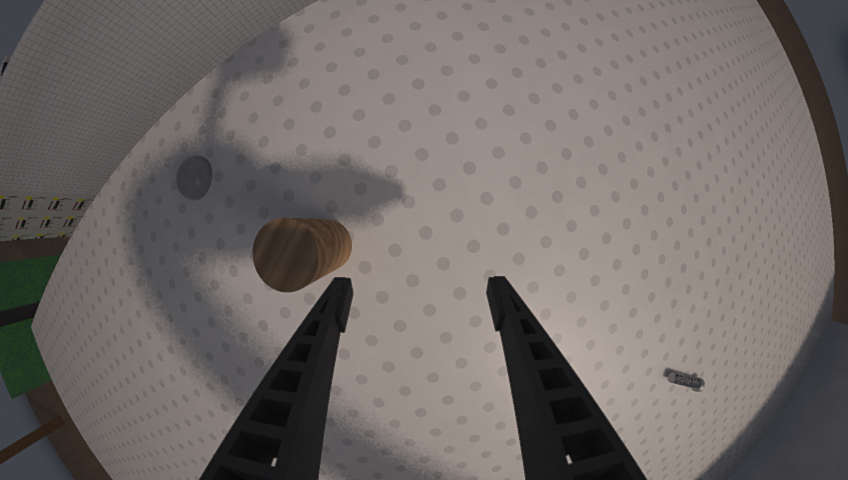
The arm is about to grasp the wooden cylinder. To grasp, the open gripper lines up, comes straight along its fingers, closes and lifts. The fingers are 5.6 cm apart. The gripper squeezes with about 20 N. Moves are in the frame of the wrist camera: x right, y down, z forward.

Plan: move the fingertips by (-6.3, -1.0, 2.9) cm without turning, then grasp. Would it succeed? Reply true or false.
true

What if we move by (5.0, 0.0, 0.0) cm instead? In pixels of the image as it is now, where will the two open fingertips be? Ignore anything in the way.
(472, 285) and (590, 280)
